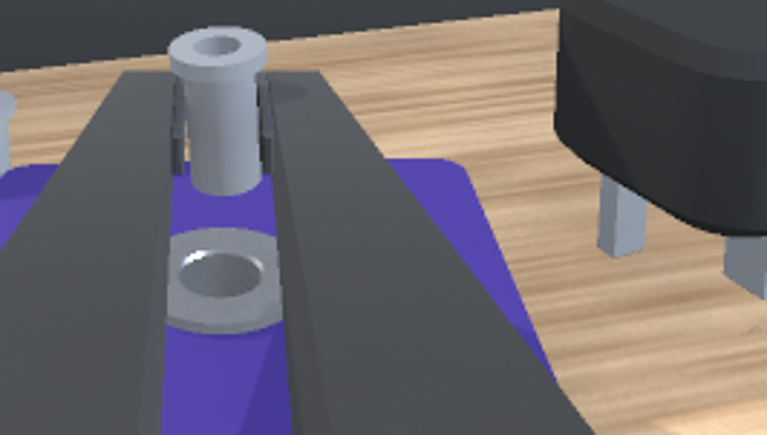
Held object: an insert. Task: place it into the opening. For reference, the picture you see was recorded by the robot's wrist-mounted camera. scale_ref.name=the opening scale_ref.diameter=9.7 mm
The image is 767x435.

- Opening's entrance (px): [220, 272]
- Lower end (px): [226, 177]
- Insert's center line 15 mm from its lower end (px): [218, 61]
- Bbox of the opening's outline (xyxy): [180, 250, 261, 295]
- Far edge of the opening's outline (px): [220, 250]
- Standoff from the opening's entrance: 10.6 mm
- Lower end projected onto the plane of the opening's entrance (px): [227, 257]
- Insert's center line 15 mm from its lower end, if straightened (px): [224, 60]
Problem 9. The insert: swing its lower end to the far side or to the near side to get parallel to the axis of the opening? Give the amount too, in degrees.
Near side, 2°
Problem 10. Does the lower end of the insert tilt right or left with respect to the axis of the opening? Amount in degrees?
Right, 3°
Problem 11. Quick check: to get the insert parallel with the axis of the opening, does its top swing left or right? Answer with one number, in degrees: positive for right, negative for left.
3
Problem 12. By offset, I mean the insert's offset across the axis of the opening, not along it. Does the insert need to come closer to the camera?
Yes.
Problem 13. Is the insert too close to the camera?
No.
